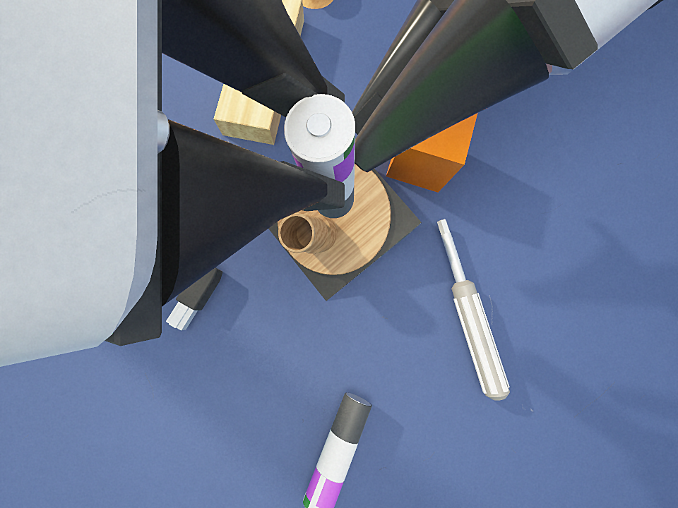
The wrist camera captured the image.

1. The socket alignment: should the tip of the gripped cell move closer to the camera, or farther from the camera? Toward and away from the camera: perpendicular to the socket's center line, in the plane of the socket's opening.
farther
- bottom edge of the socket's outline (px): (293, 249)
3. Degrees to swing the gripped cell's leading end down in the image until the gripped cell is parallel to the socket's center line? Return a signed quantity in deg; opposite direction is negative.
-12
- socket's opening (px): (296, 233)
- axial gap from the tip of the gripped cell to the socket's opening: 22 mm
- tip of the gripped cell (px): (333, 199)
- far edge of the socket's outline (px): (280, 230)
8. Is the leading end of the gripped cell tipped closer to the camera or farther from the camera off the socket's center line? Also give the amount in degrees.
farther, 10°
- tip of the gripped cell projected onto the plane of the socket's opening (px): (344, 203)
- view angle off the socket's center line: 22°
